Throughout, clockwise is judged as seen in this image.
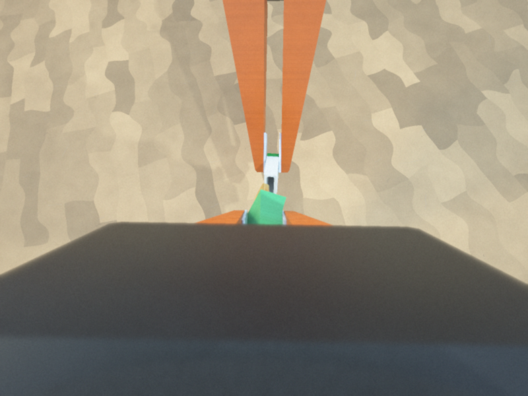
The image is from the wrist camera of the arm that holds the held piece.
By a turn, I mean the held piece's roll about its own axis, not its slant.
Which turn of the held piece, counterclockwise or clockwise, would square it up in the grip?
counterclockwise
